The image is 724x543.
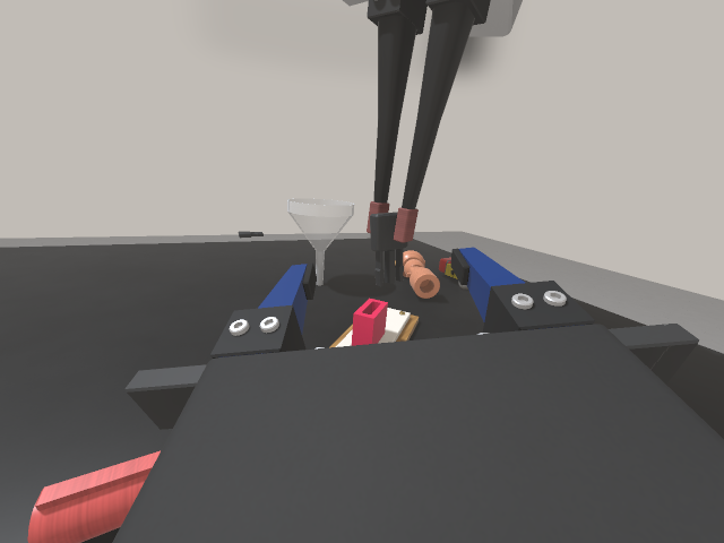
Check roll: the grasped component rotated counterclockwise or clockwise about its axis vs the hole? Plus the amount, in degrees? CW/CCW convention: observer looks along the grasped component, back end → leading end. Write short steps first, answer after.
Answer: Across its leading end, its midline runs from (378, 285) to (400, 280)
Matched to the hole, that would run from (385, 287) to (393, 279)
So it's rolled about 34° clockwise
=> clockwise, 34°
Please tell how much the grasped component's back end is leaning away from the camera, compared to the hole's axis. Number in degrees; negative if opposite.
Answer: 2
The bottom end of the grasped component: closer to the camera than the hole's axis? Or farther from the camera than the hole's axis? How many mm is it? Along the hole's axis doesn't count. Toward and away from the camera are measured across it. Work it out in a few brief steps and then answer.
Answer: Leading end at (389, 283), hole at (371, 307)
Gap along the axis ≈ 21.1 mm
Pushed straight in, it lands at (386, 316)
Its miss has a component of 7.3 px closer to the camera
Scale that way ≈ 0.72 px/mm
Offset = 7.3 / 0.72 = 10.1 mm
=> closer, 10.1 mm
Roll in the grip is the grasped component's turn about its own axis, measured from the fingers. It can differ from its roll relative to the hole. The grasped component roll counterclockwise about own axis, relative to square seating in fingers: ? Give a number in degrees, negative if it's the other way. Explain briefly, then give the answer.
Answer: Across its leading end, its midline runs from (378, 285) to (400, 280)
Square in the fingers, that would run from (381, 286) to (397, 279)
So it's rolled about 19° clockwise
=> -19
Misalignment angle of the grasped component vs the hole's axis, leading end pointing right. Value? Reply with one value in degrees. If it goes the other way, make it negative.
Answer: 6
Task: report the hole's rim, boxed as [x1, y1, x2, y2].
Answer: [361, 301, 380, 314]
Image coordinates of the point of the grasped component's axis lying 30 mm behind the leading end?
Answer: (389, 229)
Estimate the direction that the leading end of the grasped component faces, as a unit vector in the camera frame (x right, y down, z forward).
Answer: [0.03, 0.96, 0.26]
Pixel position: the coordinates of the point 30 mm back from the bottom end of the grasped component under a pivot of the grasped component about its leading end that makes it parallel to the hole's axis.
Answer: (395, 230)
